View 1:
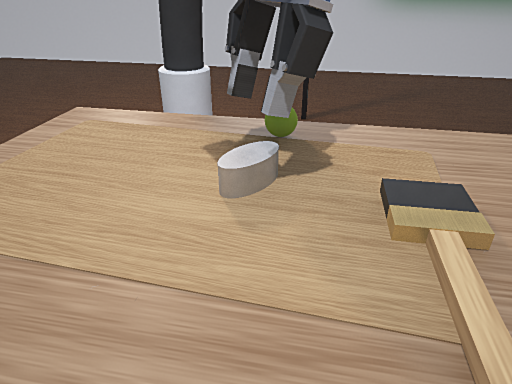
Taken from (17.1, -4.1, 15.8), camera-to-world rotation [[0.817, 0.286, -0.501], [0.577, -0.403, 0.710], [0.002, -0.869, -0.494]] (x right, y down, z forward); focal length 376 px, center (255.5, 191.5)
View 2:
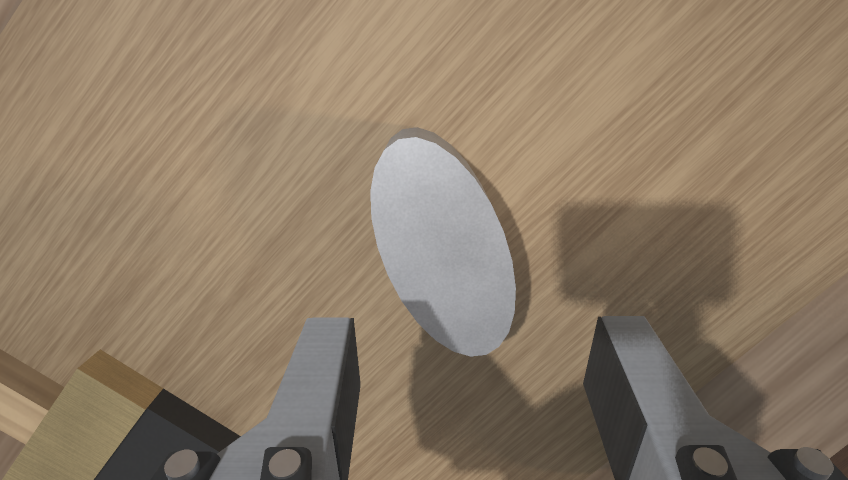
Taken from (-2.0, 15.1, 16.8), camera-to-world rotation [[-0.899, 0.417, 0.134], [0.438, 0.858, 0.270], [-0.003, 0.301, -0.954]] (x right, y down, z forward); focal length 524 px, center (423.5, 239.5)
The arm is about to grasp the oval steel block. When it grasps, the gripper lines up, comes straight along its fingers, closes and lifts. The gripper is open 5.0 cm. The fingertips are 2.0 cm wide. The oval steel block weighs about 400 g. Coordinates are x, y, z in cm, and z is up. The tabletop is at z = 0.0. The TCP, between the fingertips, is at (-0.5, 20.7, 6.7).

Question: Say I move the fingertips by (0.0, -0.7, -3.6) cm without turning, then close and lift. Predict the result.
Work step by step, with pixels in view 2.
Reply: Open fingertips: (362, 267) and (542, 266)
Their height above the table: 3.1 cm
Way in: clear.
Between the pads: nothing. They close 0.2 cm short of it.
Answer: The fingers miss it, and close on air.
